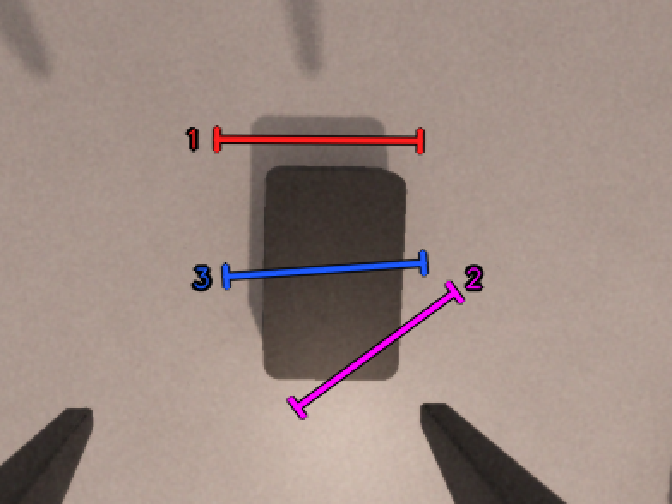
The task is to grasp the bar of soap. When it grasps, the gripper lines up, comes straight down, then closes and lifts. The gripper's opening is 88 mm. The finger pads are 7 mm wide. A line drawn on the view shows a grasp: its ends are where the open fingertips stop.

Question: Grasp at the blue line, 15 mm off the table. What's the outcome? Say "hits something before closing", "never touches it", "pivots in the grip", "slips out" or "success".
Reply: success
